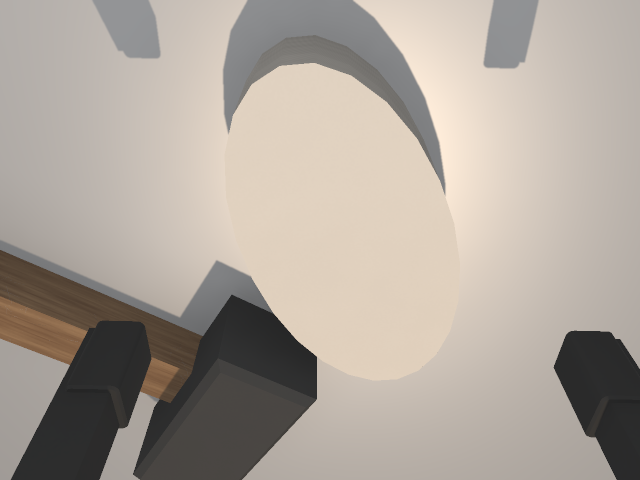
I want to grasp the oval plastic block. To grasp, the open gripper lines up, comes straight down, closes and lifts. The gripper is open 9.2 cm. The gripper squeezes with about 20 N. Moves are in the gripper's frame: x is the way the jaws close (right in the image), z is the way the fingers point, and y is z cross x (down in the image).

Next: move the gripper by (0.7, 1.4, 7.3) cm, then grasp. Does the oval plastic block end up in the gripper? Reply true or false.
true

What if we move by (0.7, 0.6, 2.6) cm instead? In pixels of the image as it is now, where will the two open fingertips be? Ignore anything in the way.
(205, 287) and (544, 295)

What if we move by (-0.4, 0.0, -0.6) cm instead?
(123, 359) and (549, 368)

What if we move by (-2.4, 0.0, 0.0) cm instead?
(40, 338) and (453, 347)

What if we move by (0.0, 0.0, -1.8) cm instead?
(122, 407) and (591, 416)

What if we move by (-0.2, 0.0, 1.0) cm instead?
(151, 310) and (534, 319)

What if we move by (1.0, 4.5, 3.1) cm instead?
(227, 375) and (515, 381)
